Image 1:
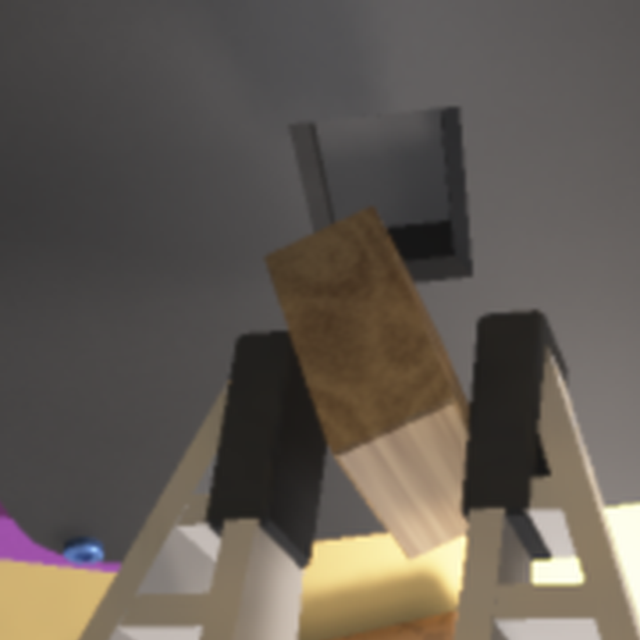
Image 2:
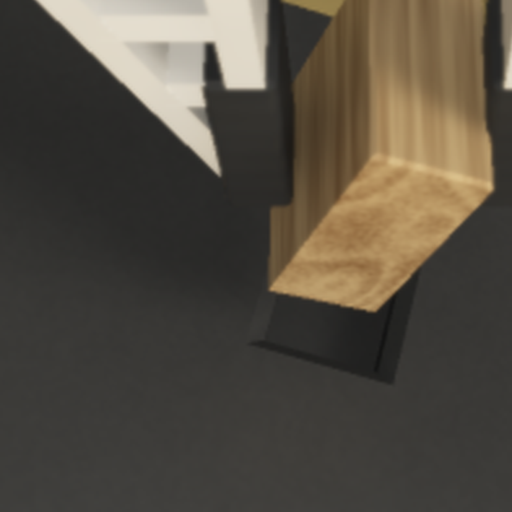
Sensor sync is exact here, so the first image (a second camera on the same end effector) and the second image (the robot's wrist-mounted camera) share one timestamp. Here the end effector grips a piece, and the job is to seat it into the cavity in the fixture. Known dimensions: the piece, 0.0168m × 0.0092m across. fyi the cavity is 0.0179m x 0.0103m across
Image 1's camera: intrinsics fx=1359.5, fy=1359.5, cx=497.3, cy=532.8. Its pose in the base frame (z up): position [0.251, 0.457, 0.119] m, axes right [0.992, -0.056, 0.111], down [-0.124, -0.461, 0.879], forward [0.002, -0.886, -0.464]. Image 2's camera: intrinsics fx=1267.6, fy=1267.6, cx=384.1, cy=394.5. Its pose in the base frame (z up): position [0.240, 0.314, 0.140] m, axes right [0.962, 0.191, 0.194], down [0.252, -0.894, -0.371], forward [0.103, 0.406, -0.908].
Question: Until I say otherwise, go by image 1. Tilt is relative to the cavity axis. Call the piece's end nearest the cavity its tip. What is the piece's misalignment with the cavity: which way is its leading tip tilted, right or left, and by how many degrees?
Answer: Left, 13 degrees
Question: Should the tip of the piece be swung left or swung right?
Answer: It should be swung right.
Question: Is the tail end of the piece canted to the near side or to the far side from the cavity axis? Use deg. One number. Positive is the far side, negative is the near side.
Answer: -6
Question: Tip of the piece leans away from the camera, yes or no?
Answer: Yes
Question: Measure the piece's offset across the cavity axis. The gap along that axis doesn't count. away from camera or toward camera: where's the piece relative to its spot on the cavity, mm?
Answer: away from camera, 1 mm
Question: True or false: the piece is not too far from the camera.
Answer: False
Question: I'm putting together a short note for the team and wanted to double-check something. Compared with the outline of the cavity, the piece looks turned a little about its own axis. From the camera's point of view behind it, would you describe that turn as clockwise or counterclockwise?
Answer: Counterclockwise
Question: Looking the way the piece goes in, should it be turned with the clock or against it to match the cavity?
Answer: With it
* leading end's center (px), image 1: (355, 294)
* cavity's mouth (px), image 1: (388, 207)
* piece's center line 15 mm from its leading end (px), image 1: (409, 434)
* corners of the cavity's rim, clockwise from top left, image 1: (309, 136), (442, 121), (456, 268), (341, 281)
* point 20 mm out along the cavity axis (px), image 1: (407, 407)
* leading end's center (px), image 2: (322, 213)
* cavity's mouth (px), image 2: (346, 262)
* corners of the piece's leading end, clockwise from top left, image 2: (272, 116), (372, 142), (373, 313), (267, 291)
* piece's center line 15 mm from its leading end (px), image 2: (399, 112)
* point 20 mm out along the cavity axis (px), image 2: (391, 138)
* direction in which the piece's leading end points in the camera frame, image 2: [-0.42, 0.37, 0.83]
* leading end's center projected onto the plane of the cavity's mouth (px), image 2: (308, 259)
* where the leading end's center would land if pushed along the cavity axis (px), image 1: (349, 217)
